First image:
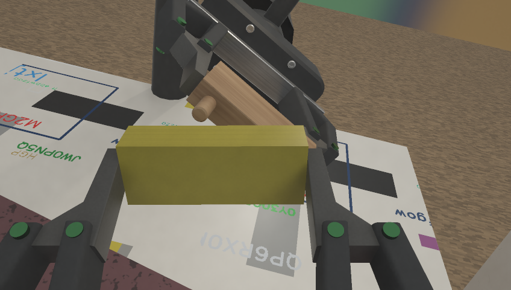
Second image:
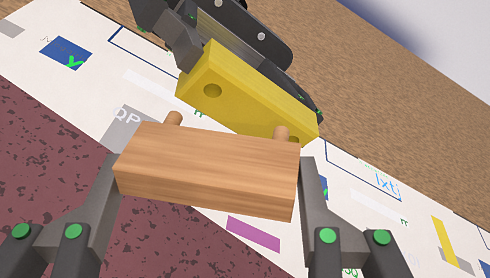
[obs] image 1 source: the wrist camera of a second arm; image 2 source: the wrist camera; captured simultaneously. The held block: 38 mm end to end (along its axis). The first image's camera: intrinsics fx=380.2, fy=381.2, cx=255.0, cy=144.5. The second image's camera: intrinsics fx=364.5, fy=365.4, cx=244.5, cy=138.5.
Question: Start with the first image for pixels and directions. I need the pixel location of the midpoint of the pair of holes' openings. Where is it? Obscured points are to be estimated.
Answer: [216, 146]

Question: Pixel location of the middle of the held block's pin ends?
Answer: [243, 151]

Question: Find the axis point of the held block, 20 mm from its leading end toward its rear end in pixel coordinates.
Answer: [253, 129]

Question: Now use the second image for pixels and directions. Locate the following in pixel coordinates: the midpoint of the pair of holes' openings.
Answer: [254, 117]

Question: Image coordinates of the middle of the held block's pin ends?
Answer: [227, 123]

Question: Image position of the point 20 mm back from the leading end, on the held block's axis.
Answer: [215, 157]

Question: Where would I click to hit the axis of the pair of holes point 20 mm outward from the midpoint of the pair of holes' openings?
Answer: [254, 154]

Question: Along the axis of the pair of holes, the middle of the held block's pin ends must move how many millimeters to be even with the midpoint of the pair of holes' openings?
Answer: 5.5 mm

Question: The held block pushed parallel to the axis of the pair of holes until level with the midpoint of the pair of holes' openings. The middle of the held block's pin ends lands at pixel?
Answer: [228, 113]

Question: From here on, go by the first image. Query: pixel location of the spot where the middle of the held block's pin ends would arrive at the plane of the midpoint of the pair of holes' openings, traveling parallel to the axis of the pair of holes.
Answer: [242, 159]

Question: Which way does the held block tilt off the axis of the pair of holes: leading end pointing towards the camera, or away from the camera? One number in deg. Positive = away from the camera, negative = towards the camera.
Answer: 0

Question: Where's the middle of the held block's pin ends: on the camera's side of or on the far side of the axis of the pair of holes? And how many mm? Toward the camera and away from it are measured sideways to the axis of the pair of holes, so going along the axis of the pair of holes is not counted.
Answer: 4.1 mm to the far side

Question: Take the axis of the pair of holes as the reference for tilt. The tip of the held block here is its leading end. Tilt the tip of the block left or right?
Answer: Right

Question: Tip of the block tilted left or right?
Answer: Left

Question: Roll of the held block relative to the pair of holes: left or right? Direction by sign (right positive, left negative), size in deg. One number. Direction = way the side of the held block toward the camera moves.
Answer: 40

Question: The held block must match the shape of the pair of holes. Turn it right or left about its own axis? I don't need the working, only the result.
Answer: Left

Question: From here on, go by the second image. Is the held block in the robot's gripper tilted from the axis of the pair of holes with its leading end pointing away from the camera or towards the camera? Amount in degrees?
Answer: 6 degrees away
